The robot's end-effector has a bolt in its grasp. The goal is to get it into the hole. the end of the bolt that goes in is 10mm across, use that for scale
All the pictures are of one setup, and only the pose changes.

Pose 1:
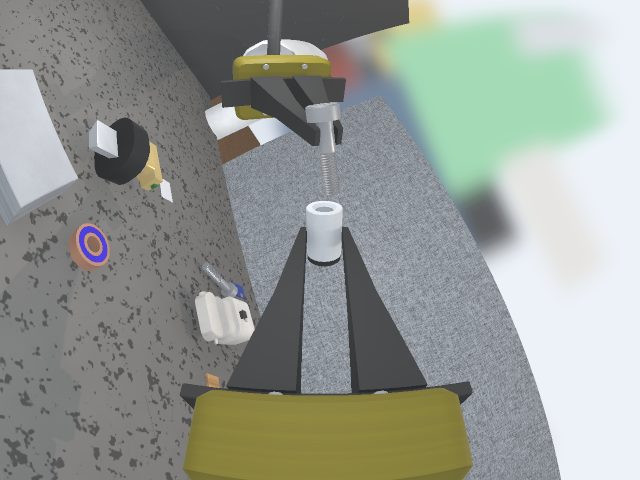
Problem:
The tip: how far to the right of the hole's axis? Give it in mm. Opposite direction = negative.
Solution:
5.0
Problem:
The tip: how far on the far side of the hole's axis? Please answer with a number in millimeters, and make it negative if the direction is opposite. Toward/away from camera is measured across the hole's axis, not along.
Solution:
0.5

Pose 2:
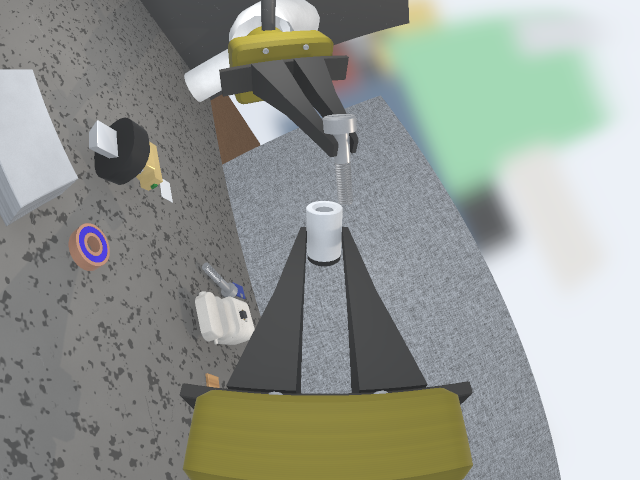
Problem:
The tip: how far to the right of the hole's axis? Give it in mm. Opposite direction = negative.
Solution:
13.1
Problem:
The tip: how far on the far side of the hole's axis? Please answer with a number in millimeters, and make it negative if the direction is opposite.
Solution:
4.5

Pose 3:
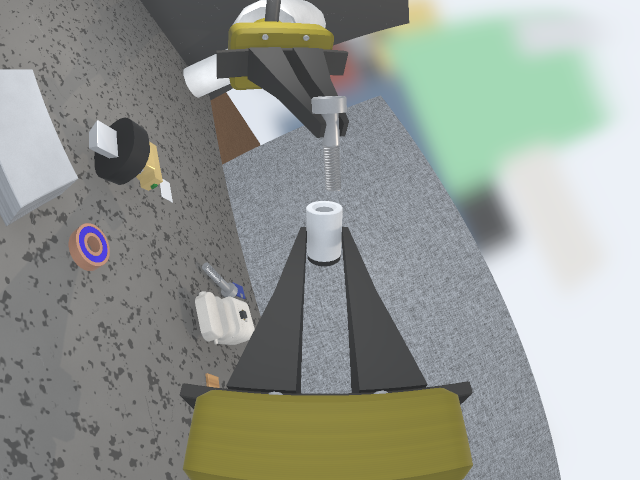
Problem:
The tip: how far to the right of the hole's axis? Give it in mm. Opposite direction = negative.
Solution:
5.3
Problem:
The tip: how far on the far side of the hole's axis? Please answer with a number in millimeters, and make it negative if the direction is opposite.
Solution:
-3.2

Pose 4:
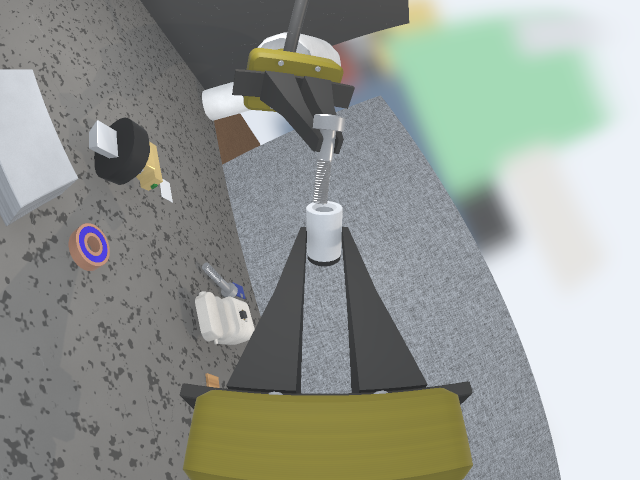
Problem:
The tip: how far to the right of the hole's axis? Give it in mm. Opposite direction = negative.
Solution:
-2.9
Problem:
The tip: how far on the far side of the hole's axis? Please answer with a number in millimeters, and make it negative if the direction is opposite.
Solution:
3.3

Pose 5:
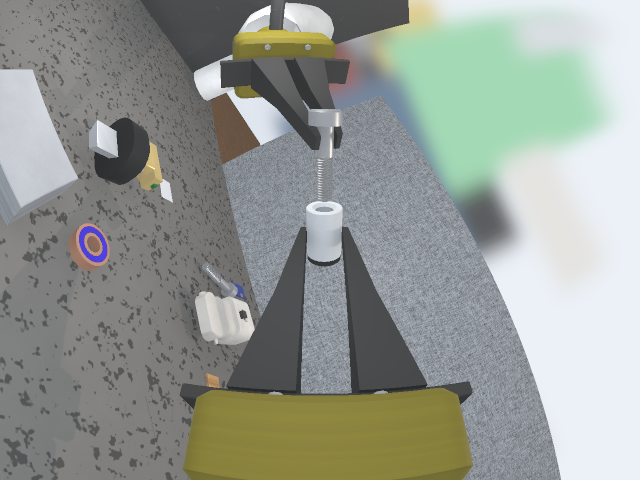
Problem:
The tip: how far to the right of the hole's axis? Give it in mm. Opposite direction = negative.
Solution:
0.0
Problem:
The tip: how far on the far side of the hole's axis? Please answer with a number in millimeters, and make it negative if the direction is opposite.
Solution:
0.0

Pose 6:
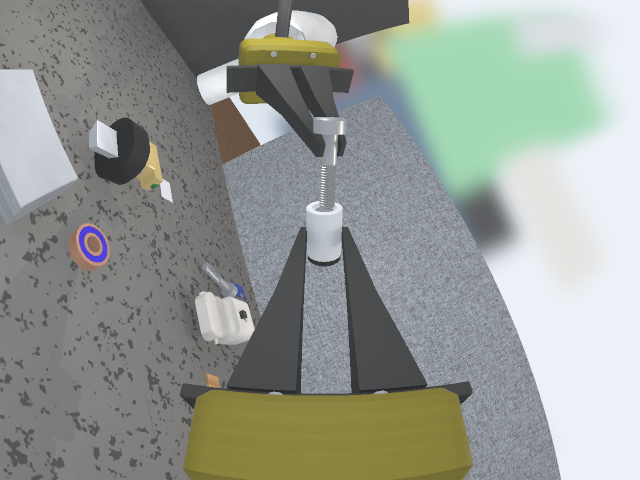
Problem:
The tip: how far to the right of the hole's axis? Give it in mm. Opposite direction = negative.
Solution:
1.6
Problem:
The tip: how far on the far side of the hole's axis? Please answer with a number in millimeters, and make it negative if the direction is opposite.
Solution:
1.4

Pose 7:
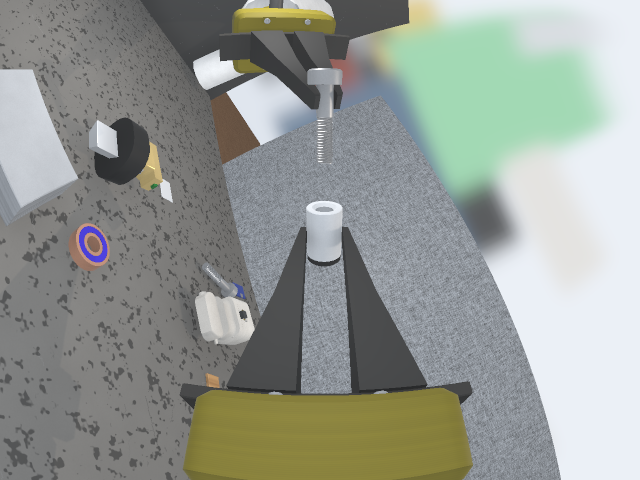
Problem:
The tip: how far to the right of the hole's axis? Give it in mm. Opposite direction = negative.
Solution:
0.0
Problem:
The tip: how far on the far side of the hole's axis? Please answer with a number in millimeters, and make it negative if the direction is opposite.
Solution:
0.0

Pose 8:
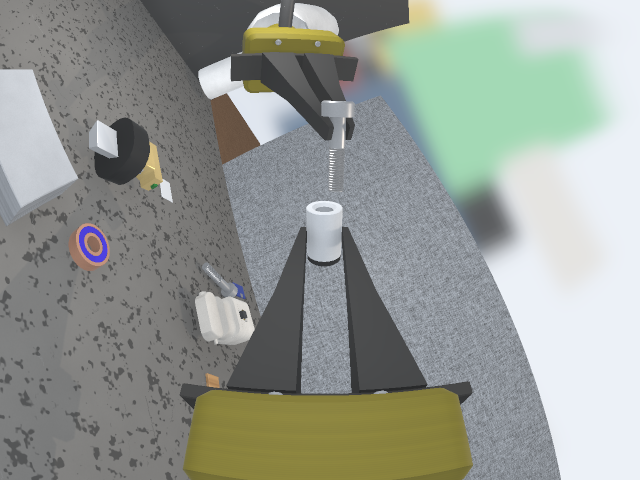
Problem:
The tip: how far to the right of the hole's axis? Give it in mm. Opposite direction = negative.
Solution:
6.8
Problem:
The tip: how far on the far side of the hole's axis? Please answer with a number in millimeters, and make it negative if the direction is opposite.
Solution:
3.0
